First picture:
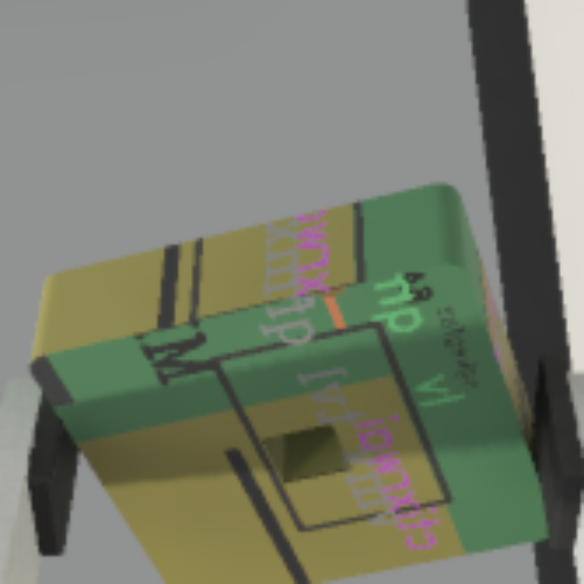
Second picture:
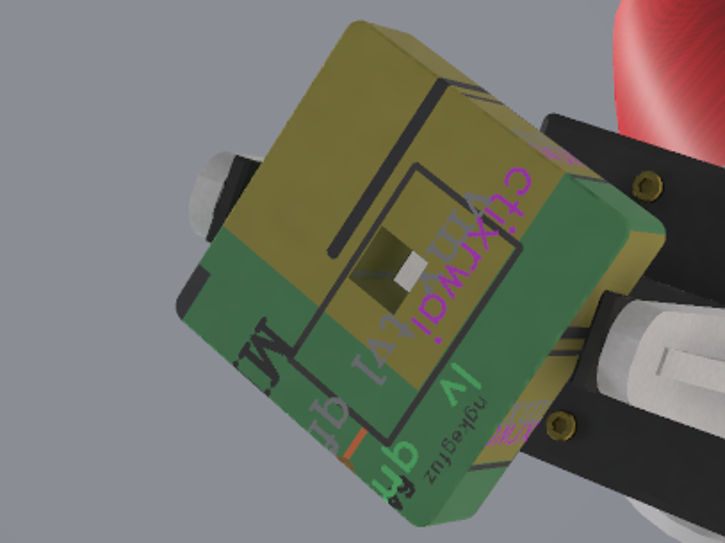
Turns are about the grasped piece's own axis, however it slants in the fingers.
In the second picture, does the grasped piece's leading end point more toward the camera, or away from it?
Toward

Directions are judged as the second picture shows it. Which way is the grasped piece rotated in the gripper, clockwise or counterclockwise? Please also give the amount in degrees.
Clockwise, 17°
